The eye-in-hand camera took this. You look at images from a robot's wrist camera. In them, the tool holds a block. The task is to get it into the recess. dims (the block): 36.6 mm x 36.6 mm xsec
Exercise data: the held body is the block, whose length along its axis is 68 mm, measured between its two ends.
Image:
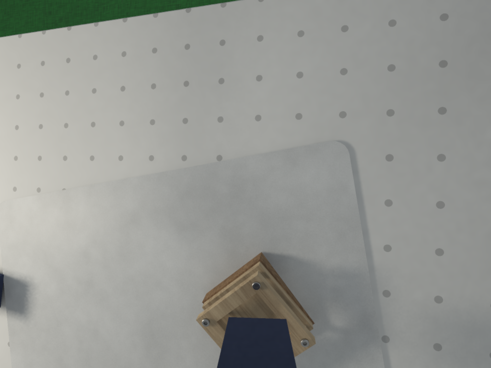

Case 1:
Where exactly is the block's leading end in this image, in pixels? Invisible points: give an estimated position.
[257, 346]
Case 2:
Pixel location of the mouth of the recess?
[253, 327]
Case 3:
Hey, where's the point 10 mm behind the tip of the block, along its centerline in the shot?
[256, 356]
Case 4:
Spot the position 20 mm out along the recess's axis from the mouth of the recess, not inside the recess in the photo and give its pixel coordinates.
[250, 347]
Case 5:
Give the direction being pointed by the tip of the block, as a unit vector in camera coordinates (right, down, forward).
[0.05, 0.02, 1.00]
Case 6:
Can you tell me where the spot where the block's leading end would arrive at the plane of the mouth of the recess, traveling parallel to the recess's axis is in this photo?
[259, 323]
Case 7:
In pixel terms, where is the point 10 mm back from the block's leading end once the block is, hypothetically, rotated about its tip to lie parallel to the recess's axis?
[255, 358]
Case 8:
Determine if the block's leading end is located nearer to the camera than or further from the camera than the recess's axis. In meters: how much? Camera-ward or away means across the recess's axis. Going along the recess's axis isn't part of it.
Nearer, 0.0041 m
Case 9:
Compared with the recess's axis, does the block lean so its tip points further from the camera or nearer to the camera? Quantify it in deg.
Further, 9.9°
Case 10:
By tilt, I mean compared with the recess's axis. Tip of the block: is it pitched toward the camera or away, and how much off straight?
Away, 9.9°
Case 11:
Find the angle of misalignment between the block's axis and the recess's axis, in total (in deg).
10.4°
